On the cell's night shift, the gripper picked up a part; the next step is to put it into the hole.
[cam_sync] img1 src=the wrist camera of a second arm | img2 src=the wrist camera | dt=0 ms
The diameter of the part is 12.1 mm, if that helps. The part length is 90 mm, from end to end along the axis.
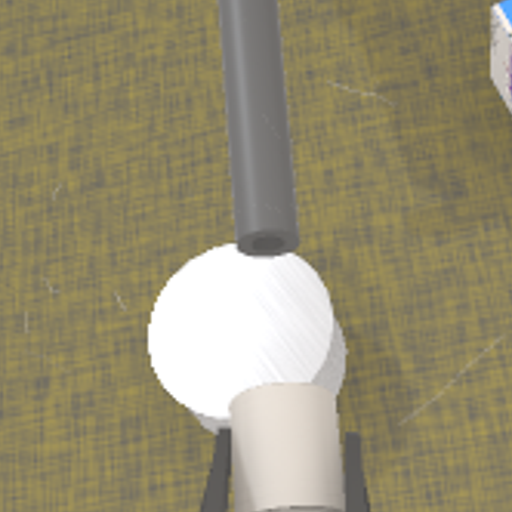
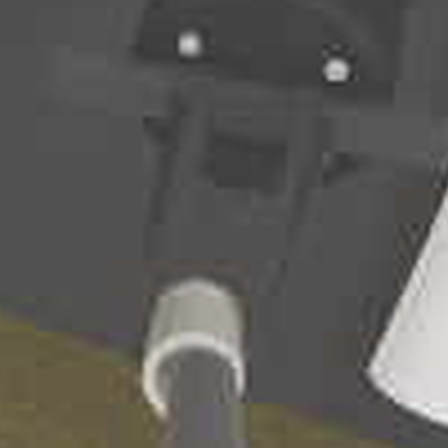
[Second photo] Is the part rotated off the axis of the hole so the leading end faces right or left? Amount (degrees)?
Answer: 1 degree left
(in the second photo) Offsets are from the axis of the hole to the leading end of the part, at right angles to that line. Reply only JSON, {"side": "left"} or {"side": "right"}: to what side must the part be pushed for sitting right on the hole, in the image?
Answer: {"side": "left"}
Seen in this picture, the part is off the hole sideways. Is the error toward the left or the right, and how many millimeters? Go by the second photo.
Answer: Toward the right, 2 mm
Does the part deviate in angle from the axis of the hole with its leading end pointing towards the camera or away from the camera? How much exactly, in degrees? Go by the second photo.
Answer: 6 degrees away
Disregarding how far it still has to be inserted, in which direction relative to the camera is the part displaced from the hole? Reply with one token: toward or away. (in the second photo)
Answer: toward
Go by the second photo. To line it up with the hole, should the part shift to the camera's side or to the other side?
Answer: the other side
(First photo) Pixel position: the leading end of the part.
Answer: (267, 244)
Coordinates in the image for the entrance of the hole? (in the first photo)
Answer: (281, 401)
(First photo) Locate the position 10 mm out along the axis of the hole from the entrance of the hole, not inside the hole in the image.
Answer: (278, 353)
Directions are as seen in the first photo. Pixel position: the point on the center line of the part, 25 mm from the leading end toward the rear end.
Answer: (258, 125)
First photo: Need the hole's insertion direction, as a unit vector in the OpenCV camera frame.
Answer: [0.08, 0.93, -0.35]
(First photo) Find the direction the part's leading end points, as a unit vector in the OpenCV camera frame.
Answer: [0.08, 0.97, -0.24]
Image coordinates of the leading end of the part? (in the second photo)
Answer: (202, 382)
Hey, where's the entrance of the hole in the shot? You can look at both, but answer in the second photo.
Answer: (192, 380)
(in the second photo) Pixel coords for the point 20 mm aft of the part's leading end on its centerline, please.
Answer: (203, 420)
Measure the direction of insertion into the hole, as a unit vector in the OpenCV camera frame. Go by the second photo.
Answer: [0.03, -0.48, 0.88]
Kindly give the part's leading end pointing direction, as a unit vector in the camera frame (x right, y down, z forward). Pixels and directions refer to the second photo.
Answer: [0.01, -0.38, 0.92]
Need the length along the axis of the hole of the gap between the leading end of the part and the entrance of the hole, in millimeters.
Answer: 27
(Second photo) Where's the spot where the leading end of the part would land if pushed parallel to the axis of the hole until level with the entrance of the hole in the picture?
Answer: (205, 326)
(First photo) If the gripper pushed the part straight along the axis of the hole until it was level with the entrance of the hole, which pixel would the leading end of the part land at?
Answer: (278, 378)
